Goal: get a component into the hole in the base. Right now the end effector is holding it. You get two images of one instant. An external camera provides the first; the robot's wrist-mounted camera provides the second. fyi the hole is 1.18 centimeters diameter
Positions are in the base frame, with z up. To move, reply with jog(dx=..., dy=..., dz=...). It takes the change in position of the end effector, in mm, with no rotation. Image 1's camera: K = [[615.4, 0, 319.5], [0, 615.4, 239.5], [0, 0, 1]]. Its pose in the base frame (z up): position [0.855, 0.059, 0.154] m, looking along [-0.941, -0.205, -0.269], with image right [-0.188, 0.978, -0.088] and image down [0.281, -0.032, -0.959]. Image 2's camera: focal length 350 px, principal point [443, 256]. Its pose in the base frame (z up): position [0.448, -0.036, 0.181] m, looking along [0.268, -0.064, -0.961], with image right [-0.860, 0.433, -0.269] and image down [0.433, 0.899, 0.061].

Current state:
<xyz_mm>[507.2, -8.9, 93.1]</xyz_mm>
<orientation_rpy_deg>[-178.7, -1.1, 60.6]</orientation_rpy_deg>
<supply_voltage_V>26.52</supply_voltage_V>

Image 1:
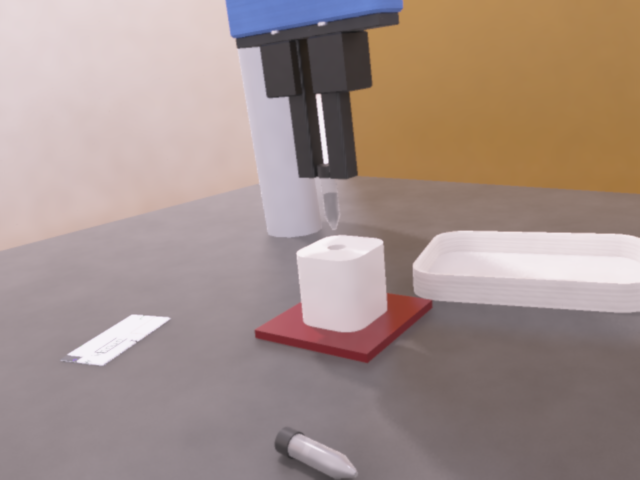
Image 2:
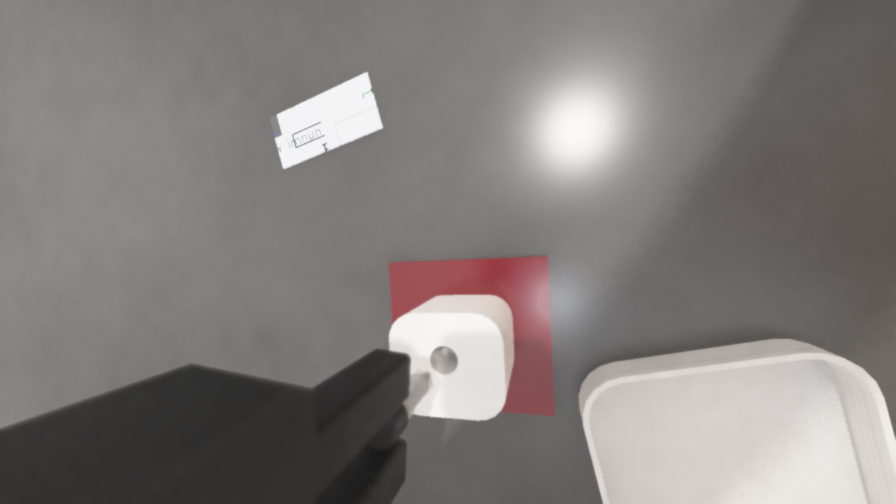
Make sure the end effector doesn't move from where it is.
jog(dx=0.0, dy=0.0, dz=0.0)
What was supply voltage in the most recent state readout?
26.52 V
